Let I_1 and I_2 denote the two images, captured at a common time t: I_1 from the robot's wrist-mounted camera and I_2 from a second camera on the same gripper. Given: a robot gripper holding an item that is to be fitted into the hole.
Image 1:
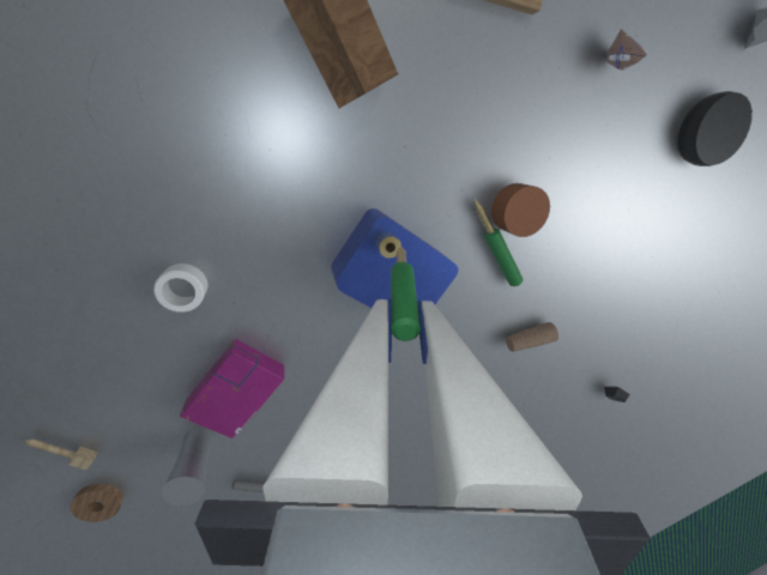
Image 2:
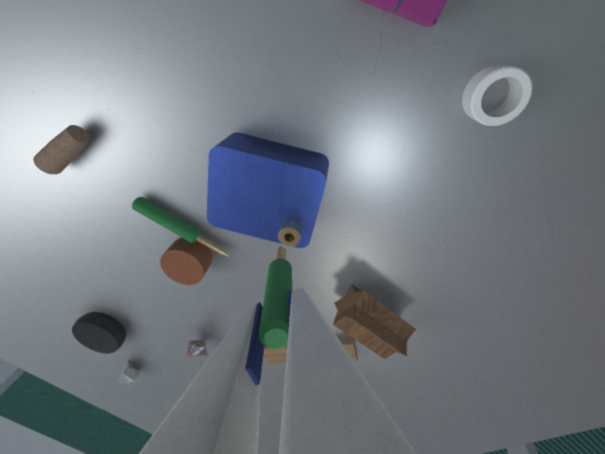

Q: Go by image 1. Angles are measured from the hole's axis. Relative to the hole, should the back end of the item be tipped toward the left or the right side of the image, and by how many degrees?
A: Toward the right side, 15 degrees

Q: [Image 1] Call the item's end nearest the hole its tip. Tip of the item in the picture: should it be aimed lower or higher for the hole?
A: lower

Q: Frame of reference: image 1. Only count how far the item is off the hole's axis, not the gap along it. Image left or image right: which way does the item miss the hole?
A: Image right

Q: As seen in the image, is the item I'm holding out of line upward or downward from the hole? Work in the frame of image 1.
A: upward
